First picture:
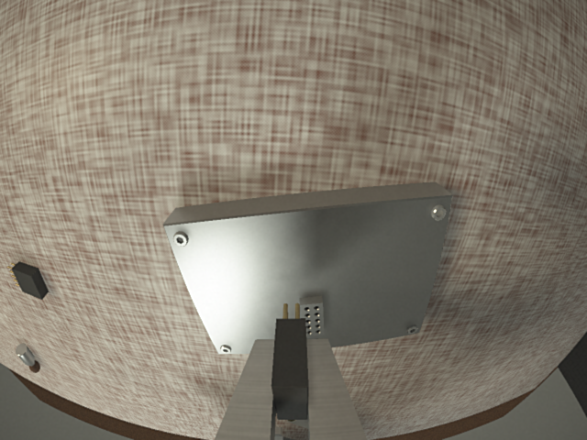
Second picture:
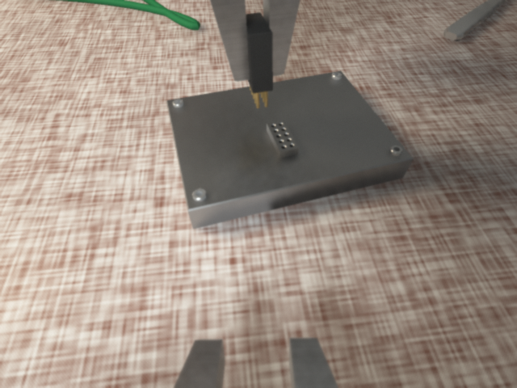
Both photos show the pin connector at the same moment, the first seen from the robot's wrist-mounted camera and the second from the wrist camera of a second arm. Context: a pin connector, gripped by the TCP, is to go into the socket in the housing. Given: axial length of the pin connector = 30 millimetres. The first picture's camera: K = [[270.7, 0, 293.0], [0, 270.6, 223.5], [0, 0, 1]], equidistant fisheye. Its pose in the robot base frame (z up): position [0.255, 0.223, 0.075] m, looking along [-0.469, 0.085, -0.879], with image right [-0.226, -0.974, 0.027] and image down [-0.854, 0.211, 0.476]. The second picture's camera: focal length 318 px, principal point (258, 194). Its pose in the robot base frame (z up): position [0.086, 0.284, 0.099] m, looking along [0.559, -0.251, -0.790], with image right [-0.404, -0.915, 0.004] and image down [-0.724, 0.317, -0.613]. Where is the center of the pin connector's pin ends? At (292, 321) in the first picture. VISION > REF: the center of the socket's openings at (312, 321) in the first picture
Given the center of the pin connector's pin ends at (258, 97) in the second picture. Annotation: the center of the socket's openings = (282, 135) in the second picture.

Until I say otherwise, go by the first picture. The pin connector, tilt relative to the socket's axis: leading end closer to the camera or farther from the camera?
Farther
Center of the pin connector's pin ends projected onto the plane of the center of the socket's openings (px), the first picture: (291, 297)
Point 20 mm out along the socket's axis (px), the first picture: (317, 365)
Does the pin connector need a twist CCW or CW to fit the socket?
It needs a 4.2° twist CCW.
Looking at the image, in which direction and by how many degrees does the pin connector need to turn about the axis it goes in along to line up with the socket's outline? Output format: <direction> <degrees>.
counterclockwise 4.2
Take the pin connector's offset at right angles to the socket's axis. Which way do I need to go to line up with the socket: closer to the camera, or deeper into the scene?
Deeper into the scene.
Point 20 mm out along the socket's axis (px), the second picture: (285, 95)
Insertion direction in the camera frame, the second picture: [0.00, 0.61, 0.79]
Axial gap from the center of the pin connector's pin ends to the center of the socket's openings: 11.0 mm
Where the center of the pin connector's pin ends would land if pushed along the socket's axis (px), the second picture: (258, 118)
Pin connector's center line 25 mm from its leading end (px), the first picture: (291, 388)
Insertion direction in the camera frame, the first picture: [-0.03, -0.48, 0.88]
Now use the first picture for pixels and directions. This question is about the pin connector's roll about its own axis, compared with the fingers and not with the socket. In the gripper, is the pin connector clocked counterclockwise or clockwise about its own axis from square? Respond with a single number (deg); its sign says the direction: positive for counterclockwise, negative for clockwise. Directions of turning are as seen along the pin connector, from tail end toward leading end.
0.0
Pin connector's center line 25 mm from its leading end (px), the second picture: (255, 37)
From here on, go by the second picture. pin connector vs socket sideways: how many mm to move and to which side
10.8 mm, right
